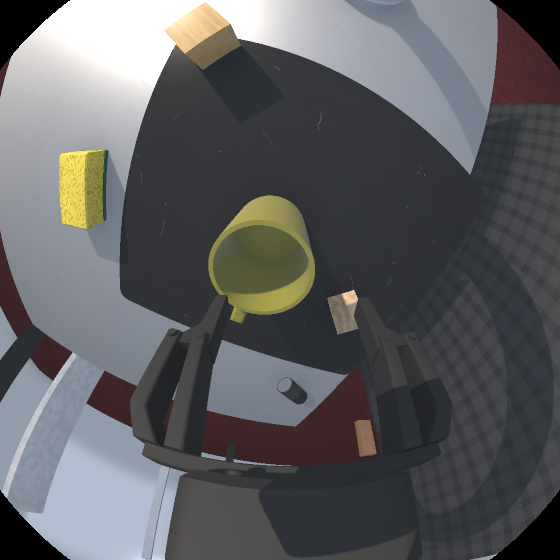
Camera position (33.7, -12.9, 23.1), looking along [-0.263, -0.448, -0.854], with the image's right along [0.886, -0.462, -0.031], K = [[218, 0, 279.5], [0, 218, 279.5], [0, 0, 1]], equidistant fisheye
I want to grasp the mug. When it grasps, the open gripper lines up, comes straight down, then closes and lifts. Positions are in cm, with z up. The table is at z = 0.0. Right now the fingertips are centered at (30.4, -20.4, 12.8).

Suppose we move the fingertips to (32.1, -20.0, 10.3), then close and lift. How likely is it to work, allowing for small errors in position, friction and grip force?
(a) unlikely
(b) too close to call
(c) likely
a

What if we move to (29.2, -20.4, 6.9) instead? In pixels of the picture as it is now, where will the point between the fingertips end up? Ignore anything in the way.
(278, 268)

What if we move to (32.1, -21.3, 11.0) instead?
(321, 291)

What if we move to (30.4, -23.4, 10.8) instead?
(309, 318)

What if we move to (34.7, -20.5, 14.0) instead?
(367, 292)

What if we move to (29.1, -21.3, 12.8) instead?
(281, 323)

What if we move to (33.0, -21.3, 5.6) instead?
(322, 253)

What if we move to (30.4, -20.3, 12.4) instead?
(292, 302)

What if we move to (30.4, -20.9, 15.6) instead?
(297, 346)
